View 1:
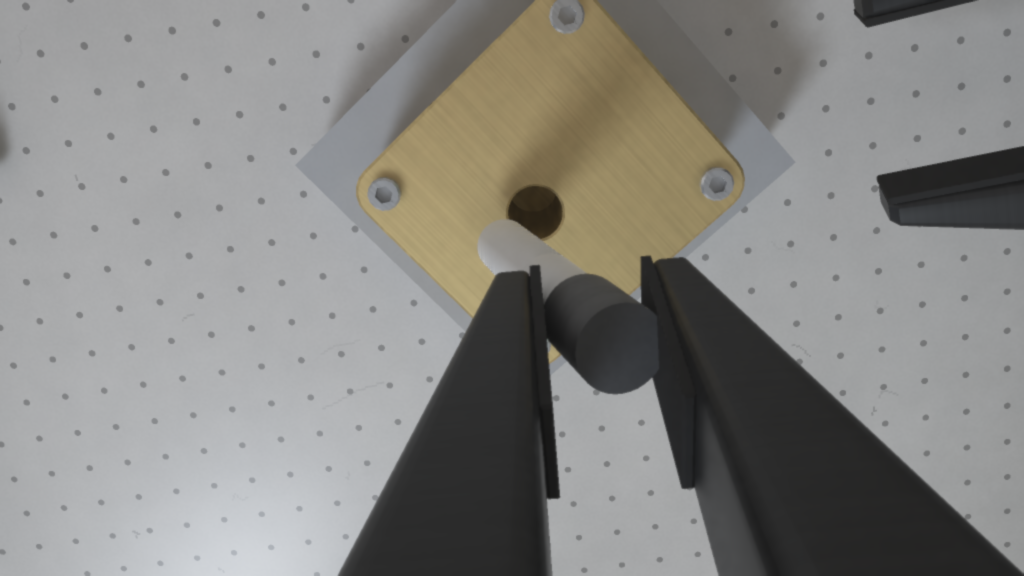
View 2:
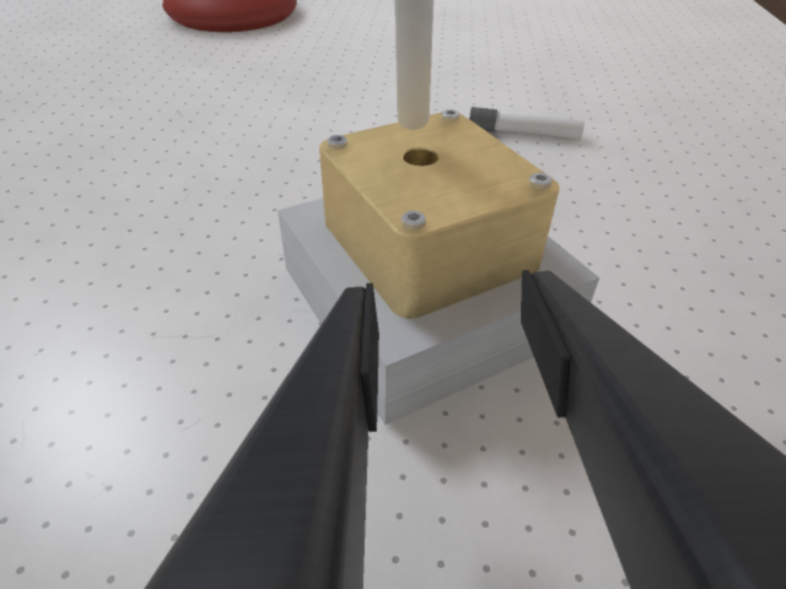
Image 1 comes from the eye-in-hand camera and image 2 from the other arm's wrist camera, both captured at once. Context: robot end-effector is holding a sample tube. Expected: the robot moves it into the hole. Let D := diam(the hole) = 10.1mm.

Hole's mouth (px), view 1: [535, 213]
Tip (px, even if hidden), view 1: [502, 244]
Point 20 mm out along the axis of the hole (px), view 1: [538, 239]
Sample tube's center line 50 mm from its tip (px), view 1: [600, 330]
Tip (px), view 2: [413, 120]
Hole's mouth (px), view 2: [420, 156]
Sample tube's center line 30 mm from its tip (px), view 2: [413, 21]
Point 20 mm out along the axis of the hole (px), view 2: [424, 88]
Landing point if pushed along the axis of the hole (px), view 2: [412, 145]
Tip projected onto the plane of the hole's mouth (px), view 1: [502, 233]
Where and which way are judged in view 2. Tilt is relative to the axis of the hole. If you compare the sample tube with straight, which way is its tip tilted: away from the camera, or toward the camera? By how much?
Away from the camera, 14.8 degrees
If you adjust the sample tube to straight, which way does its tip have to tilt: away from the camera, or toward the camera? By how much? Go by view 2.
Toward the camera, 14.8 degrees
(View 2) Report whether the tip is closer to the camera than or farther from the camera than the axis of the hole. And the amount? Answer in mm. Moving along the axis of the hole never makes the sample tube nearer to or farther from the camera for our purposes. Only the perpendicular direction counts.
Farther, 7 mm
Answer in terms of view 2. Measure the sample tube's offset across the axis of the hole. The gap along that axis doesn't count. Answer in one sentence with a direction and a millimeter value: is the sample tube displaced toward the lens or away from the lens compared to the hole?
It is displaced 7 mm away from the lens.
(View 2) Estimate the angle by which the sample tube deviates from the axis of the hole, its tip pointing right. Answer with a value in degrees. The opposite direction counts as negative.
+1.6
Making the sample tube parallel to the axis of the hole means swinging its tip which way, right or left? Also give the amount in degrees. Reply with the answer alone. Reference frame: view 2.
Left, 1.6°
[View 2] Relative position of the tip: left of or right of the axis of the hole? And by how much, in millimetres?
Left, 3 mm
